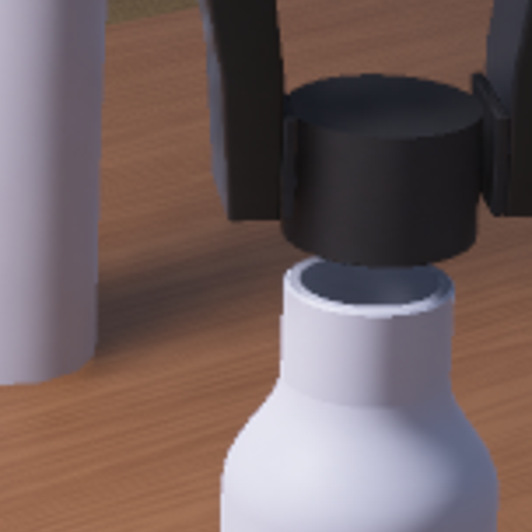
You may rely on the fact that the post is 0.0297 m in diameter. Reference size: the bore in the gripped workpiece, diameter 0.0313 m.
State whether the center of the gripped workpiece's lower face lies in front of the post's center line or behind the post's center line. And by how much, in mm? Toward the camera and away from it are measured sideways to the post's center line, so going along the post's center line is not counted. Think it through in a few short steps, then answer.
Lower end at (378, 232), post at (369, 280)
Gap along the axis ≈ 6.9 mm
Pushed straight on, it lands at (377, 269)
Its miss has a component of 11.8 px away from the viewer
Scale that way ≈ 2.09 px/mm
Offset = 11.8 / 2.09 = 5.6 mm
Final answer: Behind, 5.6 mm
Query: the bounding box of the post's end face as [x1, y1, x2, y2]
[288, 251, 451, 311]
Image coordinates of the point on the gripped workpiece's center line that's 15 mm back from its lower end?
(382, 151)
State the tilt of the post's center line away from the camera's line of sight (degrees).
69°
